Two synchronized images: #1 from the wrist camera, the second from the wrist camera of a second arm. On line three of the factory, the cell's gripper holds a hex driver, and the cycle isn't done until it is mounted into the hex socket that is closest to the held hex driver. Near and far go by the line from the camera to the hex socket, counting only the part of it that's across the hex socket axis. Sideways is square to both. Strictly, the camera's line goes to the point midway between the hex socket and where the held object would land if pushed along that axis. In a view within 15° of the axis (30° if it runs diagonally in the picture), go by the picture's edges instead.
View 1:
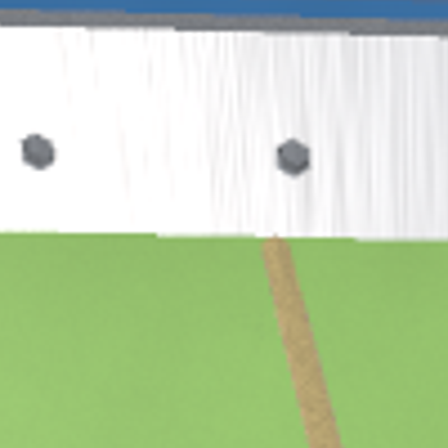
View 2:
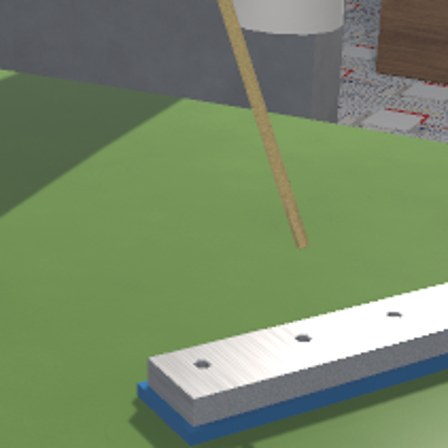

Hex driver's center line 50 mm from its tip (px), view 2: (236, 37)
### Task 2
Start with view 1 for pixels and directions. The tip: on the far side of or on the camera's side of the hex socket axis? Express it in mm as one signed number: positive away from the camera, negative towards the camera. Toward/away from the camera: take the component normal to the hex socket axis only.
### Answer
+2.0
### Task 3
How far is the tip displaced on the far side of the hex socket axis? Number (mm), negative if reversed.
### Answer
+2.0
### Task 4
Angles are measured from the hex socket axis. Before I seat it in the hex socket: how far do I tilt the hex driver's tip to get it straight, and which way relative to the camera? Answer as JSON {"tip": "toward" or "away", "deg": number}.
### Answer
{"tip": "away", "deg": 12}
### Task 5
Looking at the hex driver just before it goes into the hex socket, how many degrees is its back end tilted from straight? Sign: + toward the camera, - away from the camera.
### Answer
-12°
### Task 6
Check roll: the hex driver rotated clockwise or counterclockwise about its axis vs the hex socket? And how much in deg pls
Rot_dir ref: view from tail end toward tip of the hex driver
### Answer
Hard to tell from this view: somewhere between 17° clockwise and 20° counterclockwise. A closer look or another angle would help.
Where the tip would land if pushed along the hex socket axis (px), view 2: (298, 334)
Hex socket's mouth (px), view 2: (303, 338)
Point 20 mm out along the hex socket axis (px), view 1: (275, 217)
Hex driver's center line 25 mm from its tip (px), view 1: (315, 408)
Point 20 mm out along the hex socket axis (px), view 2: (308, 259)
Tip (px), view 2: (303, 246)
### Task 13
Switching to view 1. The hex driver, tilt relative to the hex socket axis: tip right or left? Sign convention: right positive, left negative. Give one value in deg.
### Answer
-18
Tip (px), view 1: (274, 247)
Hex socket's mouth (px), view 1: (293, 158)
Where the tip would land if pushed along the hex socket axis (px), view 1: (295, 178)
